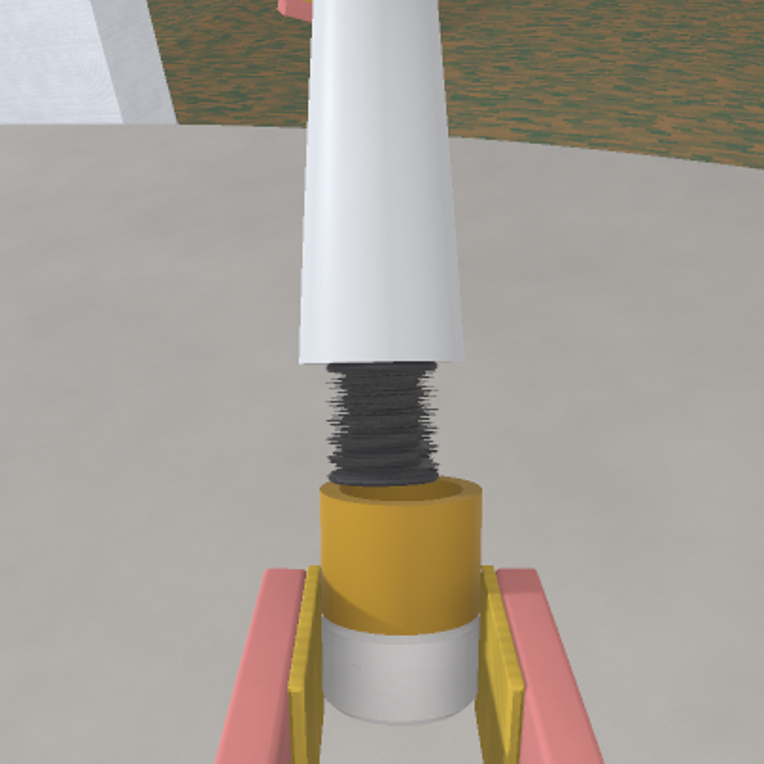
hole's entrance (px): (401, 488)
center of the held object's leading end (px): (383, 480)
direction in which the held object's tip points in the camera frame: [0.02, 1.00, 0.07]

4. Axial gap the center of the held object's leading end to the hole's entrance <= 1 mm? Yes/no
yes
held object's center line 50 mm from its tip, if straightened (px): (383, 116)

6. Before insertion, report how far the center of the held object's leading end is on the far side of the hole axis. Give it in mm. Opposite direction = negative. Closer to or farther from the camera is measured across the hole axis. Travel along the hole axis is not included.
2

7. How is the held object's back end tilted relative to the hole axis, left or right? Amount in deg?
left, 1°

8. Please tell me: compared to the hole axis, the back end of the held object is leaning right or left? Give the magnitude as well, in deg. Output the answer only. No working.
left, 1°

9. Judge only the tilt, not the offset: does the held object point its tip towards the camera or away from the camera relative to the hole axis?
towards

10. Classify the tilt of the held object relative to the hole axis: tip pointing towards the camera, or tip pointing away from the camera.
towards
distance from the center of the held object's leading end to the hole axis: 3 mm
